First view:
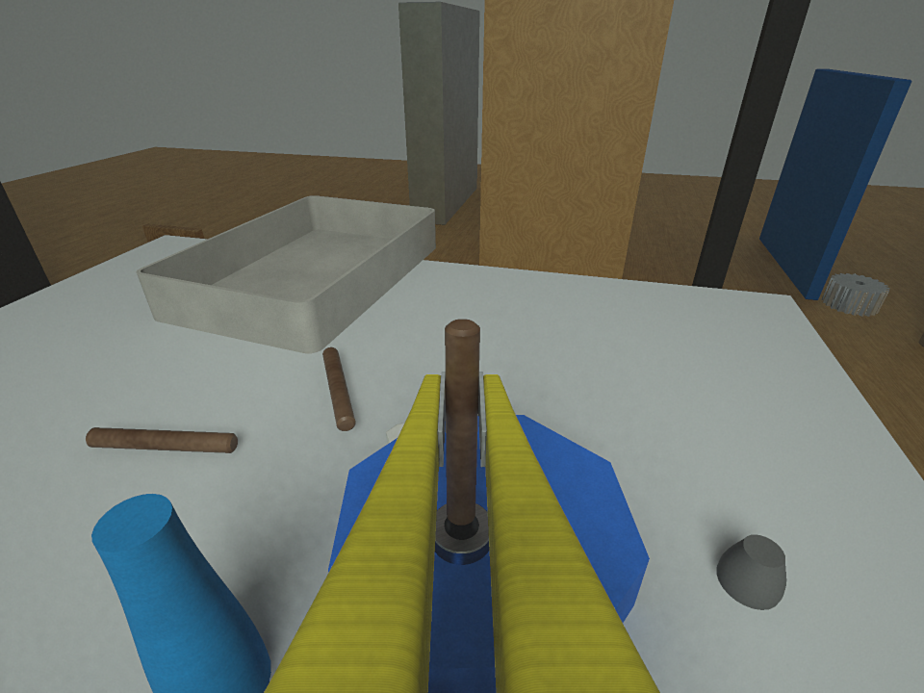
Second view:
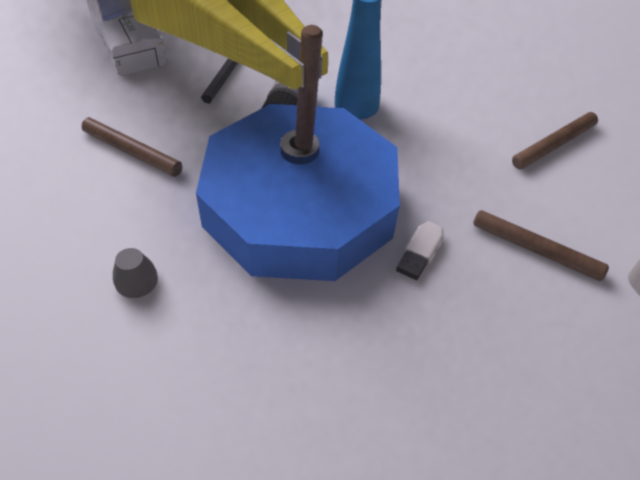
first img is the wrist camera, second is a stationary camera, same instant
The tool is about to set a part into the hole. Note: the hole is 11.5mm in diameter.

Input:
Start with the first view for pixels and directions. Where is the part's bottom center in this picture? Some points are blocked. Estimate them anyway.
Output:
(461, 516)
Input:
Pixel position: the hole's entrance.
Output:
(461, 524)
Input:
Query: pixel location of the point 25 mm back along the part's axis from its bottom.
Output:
(461, 458)
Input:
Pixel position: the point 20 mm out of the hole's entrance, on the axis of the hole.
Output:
(461, 482)
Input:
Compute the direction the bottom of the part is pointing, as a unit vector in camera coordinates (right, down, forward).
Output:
[-0.01, 0.88, 0.47]
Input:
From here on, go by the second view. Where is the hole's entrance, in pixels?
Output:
(299, 142)
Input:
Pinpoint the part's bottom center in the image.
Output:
(303, 144)
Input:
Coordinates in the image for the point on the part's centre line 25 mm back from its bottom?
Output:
(306, 108)
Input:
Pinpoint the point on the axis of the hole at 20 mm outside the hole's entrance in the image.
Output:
(300, 112)
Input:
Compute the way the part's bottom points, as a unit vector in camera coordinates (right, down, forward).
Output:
[-0.07, 0.58, 0.81]
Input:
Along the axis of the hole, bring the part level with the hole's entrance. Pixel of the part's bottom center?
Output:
(303, 145)
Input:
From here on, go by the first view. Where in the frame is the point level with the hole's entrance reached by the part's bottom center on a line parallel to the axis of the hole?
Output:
(461, 517)
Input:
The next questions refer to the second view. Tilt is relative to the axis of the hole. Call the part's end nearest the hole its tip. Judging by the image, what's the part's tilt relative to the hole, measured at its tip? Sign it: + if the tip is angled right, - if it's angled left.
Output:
-2°
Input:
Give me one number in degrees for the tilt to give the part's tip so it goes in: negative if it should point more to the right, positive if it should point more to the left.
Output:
-2°
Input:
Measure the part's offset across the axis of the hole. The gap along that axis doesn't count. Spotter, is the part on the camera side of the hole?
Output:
Yes
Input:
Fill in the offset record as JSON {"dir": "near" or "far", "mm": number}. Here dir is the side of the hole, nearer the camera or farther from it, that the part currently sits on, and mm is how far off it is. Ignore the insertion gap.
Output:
{"dir": "near", "mm": 2.1}
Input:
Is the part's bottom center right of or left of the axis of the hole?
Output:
right
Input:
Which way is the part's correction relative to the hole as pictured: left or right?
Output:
Left
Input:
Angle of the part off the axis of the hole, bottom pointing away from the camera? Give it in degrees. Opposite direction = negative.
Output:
3
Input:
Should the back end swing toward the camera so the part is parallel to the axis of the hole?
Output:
no
